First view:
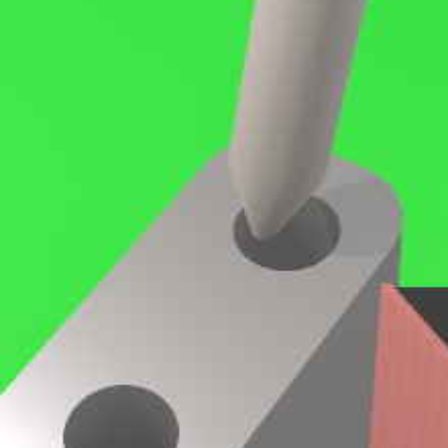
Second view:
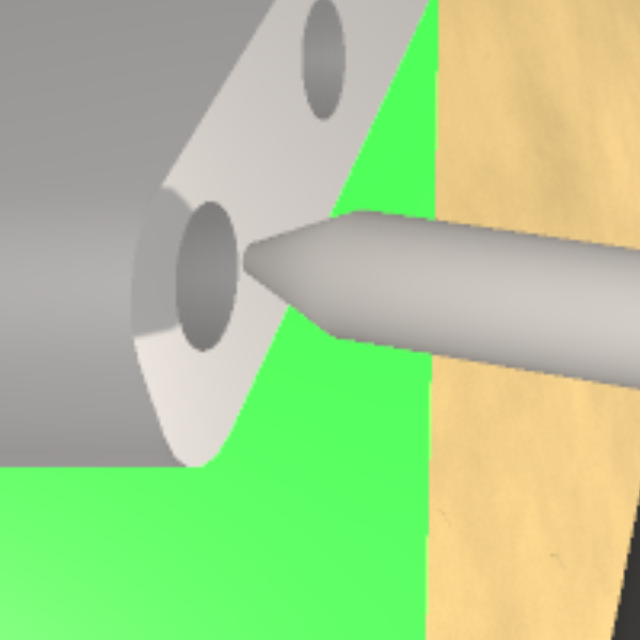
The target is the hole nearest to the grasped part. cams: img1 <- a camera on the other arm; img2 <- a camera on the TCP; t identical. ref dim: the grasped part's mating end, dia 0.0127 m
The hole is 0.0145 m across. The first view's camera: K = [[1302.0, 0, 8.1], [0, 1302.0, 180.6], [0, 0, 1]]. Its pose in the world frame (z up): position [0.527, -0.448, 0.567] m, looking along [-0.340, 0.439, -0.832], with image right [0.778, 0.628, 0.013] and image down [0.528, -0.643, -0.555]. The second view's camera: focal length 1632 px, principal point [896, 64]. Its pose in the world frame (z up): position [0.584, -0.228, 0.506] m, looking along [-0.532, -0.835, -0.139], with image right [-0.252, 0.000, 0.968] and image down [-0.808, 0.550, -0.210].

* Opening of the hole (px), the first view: [286, 229]
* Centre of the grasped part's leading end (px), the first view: [263, 232]
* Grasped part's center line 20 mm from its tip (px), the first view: [288, 109]
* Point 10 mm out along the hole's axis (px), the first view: [284, 180]
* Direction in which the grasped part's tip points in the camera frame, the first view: [-0.04, 0.80, 0.60]
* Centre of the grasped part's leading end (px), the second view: [252, 258]
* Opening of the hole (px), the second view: [208, 275]
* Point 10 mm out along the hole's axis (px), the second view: [311, 275]
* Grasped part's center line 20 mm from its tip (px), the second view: [430, 286]
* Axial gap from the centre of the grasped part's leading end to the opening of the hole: 2.8 mm
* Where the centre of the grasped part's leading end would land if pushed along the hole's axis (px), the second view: [224, 258]
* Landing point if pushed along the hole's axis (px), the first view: [264, 245]

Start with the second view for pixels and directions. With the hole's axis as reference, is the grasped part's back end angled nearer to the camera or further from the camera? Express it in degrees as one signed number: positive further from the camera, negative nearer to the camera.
-14

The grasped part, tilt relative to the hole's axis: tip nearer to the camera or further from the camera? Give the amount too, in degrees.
14 degrees further

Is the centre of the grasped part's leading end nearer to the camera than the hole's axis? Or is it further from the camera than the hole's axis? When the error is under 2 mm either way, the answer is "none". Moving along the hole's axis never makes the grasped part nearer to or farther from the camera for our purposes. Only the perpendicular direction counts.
Further

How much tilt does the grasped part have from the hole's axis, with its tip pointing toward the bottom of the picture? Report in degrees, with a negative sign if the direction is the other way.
-8

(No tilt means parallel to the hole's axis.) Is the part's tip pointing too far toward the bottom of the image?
No

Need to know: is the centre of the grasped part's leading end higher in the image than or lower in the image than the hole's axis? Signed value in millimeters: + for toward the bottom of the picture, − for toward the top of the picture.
-1.7

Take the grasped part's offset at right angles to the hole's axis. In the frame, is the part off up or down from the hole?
up

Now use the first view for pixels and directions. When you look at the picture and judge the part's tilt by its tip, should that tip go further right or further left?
The tip should go further right.
